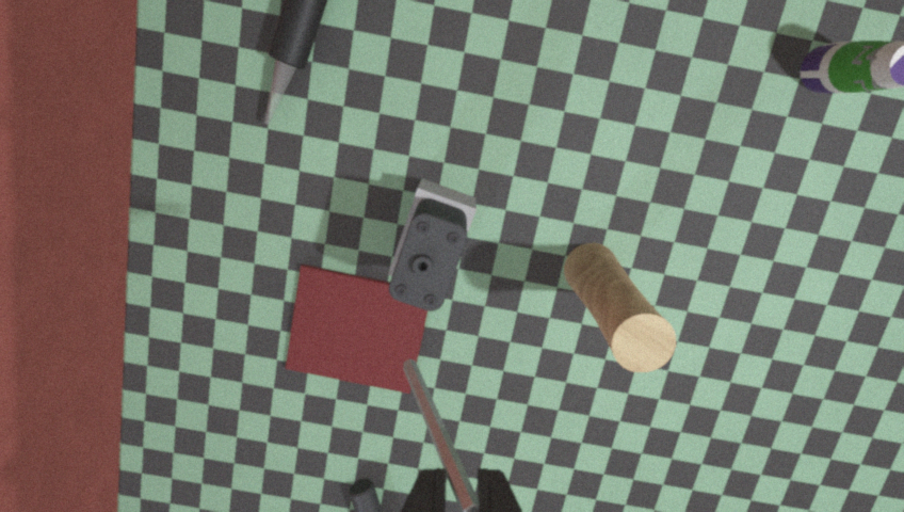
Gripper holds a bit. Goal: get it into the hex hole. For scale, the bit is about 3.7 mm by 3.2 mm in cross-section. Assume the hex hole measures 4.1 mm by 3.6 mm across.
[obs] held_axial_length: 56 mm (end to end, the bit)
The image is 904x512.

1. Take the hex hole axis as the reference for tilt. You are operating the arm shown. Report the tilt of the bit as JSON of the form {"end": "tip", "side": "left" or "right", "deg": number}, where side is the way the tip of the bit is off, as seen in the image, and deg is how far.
{"end": "tip", "side": "left", "deg": 16}

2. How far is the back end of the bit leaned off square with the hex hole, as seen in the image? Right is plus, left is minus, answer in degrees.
16°

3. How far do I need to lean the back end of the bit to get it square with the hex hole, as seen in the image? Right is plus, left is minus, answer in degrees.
-16°

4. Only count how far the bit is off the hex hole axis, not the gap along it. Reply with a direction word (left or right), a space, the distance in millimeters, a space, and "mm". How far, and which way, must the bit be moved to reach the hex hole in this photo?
left 2 mm

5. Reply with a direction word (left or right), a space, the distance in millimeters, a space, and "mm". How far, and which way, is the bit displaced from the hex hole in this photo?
right 2 mm

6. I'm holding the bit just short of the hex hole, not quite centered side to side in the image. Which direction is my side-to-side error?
Rightward.
